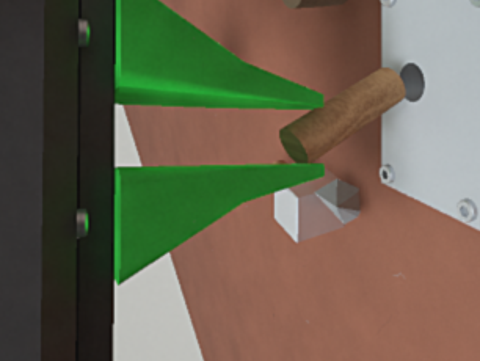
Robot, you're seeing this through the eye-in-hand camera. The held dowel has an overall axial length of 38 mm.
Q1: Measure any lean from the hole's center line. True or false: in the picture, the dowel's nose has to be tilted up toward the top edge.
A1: False

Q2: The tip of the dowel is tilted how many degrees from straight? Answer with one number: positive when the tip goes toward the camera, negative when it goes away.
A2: -2°

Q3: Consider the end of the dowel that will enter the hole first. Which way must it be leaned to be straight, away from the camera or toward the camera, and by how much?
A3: Toward the camera, 2°

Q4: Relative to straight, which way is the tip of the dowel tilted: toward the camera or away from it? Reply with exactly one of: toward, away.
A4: away

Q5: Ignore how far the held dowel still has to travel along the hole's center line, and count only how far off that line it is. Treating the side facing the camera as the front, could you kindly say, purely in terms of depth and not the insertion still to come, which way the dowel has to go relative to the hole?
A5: Toward the front

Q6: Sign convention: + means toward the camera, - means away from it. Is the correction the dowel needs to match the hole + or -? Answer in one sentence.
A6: The correction is +.

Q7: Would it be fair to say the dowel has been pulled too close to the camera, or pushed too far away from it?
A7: pushed
